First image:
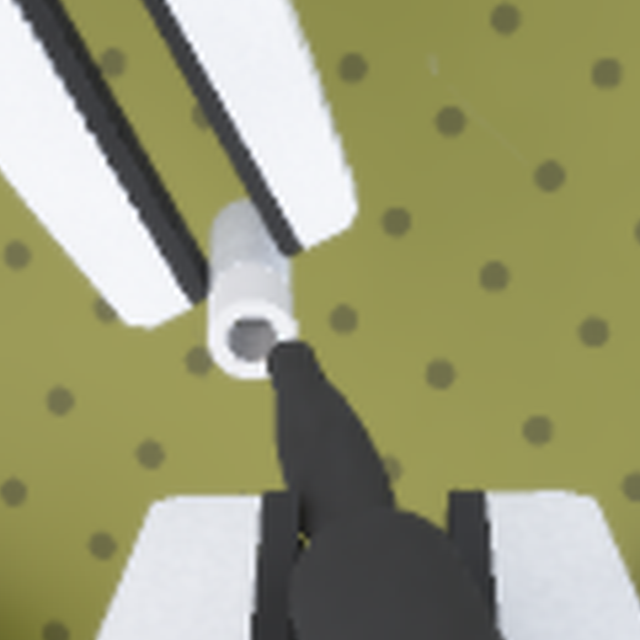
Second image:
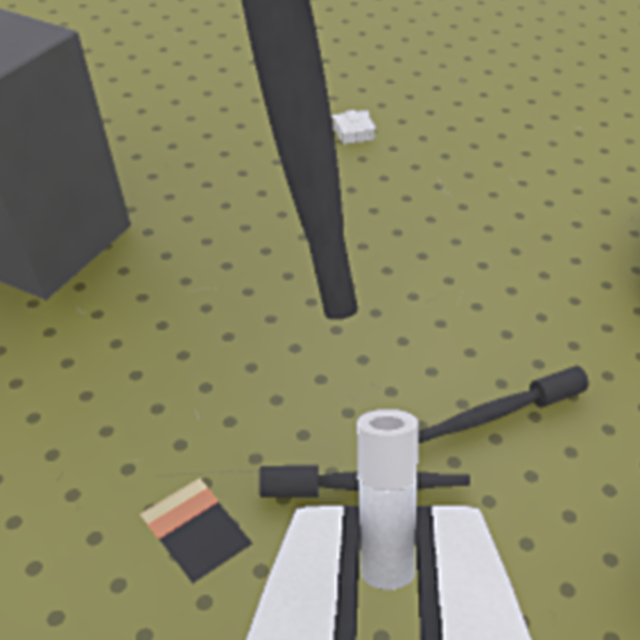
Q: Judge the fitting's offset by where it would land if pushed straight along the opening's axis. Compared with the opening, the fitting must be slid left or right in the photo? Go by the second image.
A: Right

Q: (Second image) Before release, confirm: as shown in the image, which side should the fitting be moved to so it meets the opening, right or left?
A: Right

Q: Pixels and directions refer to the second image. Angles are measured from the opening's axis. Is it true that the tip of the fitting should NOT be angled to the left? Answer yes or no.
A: no

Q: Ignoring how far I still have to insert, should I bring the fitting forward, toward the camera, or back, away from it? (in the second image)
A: I should bring it back.

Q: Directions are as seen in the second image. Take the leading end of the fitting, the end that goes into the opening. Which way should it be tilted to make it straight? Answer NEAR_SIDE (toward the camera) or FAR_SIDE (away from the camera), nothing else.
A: NEAR_SIDE
